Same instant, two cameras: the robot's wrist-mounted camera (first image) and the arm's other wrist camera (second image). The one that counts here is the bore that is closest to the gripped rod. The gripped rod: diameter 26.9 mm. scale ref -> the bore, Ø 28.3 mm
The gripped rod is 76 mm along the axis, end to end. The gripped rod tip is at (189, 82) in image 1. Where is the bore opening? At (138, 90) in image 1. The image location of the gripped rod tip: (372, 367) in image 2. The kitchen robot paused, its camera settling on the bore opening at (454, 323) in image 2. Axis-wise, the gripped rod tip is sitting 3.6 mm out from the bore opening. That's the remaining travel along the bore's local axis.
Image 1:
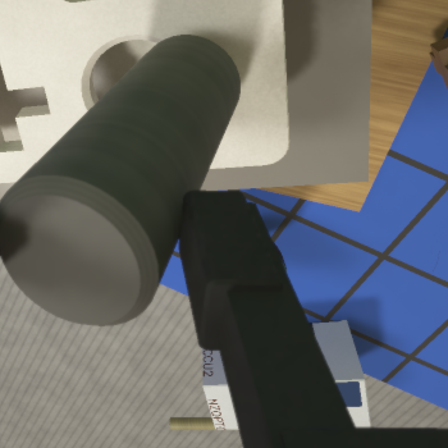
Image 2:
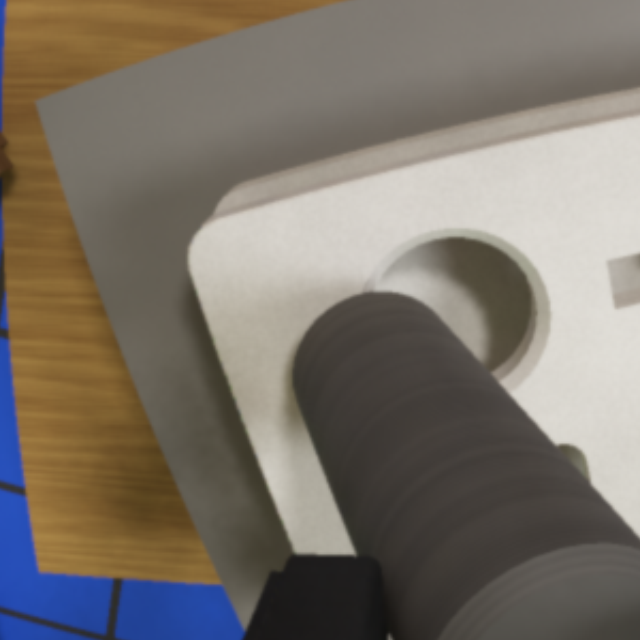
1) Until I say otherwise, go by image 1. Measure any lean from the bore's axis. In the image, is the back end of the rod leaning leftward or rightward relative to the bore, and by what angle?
Leftward, 13°
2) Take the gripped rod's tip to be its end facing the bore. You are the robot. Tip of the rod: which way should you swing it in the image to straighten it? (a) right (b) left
b
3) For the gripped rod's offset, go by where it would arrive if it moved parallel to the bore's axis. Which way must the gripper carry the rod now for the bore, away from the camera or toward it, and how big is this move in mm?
Away from the camera, 6.3 mm.
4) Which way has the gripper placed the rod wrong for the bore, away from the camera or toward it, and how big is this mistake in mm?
Toward the camera, 6.3 mm.
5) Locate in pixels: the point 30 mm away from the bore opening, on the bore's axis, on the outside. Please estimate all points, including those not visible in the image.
(124, 142)
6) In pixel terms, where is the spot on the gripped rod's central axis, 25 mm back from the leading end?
(163, 120)
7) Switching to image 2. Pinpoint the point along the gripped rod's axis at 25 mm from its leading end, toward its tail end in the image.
(414, 434)
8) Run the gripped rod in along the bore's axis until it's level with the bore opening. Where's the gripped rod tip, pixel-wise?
(372, 358)
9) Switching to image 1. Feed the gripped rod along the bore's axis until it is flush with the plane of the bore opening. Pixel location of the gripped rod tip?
(190, 77)
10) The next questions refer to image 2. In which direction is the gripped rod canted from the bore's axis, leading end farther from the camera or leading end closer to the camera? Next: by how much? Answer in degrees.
2° closer
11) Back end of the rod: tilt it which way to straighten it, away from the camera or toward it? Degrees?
Toward the camera, 2°
